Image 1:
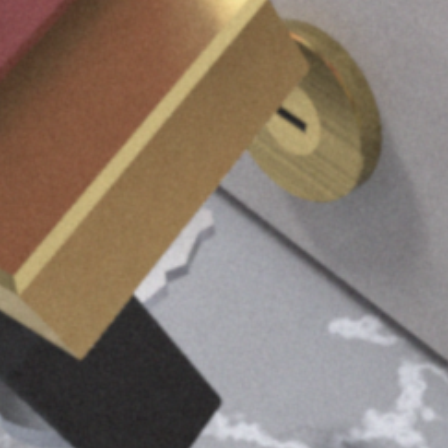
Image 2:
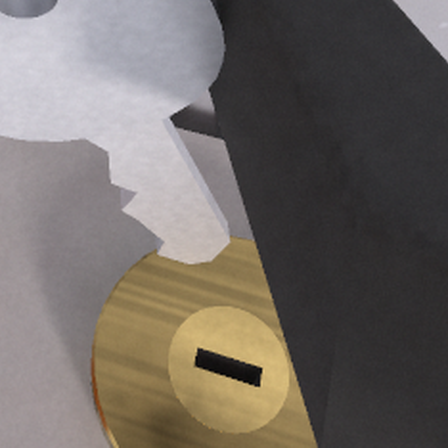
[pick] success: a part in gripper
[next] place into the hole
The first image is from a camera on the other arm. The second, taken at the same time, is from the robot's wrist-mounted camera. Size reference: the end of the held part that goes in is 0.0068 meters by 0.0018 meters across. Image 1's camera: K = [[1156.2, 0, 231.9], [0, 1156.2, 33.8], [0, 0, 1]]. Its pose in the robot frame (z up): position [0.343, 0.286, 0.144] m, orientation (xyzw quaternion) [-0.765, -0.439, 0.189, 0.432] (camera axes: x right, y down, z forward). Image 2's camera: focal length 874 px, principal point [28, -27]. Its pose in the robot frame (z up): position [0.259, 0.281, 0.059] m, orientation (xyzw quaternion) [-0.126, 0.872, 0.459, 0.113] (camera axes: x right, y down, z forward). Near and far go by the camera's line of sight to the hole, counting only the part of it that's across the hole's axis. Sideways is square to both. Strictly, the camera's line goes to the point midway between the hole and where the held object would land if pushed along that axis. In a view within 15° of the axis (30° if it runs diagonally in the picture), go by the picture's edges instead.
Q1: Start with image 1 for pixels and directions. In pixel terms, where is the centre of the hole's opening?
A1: [290, 117]
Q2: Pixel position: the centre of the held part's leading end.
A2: [205, 214]
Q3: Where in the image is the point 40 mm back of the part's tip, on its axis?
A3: [50, 414]
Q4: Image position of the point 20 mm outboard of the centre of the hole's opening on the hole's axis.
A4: [196, 169]
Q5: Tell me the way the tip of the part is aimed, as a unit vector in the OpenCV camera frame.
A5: [0.43, -0.46, 0.78]
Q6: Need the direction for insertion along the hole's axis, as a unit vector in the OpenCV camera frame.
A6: [0.72, -0.33, 0.61]
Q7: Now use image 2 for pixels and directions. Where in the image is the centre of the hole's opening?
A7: [228, 367]
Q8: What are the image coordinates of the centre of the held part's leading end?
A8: [199, 252]
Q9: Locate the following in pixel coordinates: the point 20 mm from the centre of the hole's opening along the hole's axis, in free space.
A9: [254, 314]
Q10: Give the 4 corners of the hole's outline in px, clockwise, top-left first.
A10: [197, 347], [262, 368], [259, 387], [193, 366]
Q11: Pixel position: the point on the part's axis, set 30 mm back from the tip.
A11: [82, 69]
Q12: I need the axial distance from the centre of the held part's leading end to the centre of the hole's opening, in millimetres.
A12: 23.3 mm
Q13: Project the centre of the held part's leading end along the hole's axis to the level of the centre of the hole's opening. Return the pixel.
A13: [180, 324]
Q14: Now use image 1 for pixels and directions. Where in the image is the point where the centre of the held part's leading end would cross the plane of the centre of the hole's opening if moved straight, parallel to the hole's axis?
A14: [315, 150]
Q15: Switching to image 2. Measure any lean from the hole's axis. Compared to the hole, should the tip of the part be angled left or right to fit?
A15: Left.
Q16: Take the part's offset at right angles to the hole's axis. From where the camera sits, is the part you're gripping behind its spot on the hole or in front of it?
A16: Behind
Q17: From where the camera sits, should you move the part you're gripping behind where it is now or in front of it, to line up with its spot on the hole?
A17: In front
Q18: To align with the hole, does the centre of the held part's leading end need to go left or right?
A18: right
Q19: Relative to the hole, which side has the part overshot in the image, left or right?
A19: Left
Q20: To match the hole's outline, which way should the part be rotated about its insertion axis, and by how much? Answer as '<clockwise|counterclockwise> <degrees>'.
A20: clockwise 19
